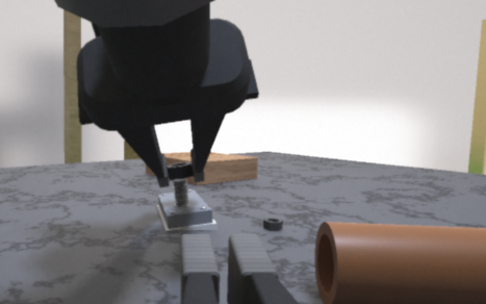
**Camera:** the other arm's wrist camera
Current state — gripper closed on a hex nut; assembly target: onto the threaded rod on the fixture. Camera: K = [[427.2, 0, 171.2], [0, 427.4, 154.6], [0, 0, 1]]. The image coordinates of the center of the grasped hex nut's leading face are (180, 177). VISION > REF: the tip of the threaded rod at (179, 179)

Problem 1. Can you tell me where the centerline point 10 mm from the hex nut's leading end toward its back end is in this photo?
(179, 164)

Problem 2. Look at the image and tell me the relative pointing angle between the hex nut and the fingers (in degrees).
60

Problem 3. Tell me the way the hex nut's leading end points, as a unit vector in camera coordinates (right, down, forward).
[0.15, 0.98, 0.12]

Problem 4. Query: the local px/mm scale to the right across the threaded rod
1.3

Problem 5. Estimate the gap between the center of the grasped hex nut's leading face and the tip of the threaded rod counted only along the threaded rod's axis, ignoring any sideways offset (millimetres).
1.7

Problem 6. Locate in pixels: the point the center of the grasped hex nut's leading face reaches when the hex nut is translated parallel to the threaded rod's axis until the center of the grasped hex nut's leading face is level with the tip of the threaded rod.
(181, 179)

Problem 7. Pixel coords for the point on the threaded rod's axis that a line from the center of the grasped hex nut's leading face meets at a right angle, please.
(179, 177)

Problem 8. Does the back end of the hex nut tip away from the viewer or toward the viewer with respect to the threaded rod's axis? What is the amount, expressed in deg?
0°

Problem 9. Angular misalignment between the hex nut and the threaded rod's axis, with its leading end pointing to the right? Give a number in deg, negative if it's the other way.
2

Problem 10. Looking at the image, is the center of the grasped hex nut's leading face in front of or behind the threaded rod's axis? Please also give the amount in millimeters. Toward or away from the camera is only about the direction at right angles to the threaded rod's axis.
Hard to tell from this view: probably between 10.0 mm in front and 10.0 mm behind. I'd look again from closer, or from another side.
